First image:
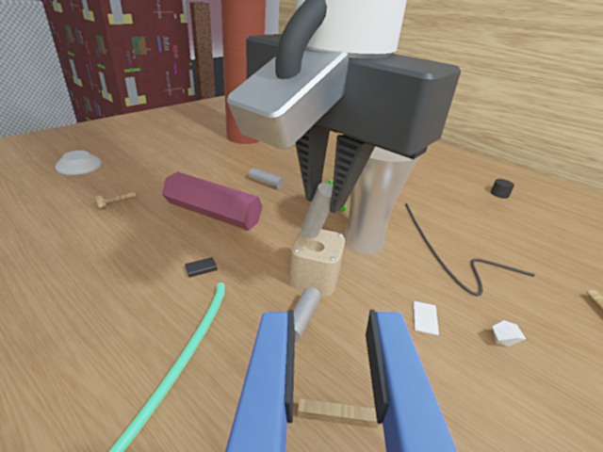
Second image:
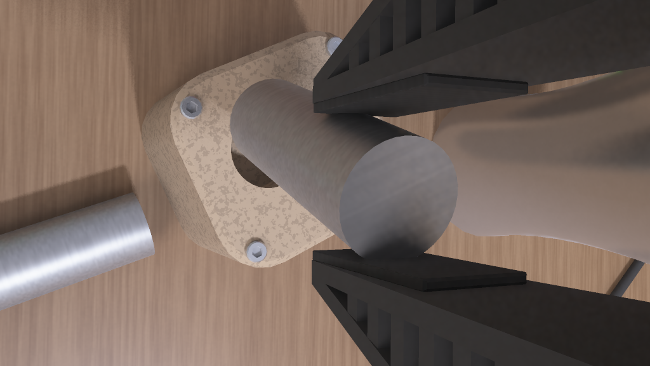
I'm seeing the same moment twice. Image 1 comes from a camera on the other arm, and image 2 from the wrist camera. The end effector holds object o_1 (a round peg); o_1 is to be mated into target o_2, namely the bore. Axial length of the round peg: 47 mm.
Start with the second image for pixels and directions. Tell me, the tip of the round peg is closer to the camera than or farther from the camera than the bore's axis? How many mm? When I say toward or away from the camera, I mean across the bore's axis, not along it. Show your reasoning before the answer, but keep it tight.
The second image: tip at (272, 122), bore at (268, 149)
The first image: tip at (309, 230), bore at (315, 246)
Let g be the gap along the axis, d the offset away from the second image's camera, and s the offset downward in the second image
s ≈ -5.0 mm
In the second image it looks 1.4 mm out along the axis: 0.33 g + 0.94 d + 0.05 s = 1.4
In the first image it looks 12.4 mm out along the axis: 0.79 g + 0.56 d - 0.24 s = 12.4
Solving: g = 17.2 mm, d = -4.3 mm
Answer: 4.3 mm closer

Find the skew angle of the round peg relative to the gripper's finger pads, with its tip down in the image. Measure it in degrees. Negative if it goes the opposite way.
-16

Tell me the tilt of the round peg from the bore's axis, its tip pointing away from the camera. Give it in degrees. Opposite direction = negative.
+3

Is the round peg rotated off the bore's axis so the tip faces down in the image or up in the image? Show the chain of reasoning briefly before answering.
Tip at (272, 122)
30 mm back along its center line: (340, 164)
If it were straight, that would be at (344, 104)
The difference has a component of 58.3 px down in the image
At about 7.16 px/mm, that's 58.3 / 7.16 = 8.1 mm
Its back end leans asin(8.1 / 30) = 16° that way, so its tip points up in the image
Answer: up

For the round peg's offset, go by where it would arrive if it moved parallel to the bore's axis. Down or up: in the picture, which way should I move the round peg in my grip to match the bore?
down

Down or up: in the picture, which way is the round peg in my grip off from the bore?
up
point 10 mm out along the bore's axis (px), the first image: (316, 237)
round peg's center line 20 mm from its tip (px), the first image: (317, 214)
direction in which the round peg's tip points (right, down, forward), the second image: [-0.39, -0.28, 0.88]
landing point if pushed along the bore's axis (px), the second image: (244, 129)
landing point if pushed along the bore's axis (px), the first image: (308, 246)
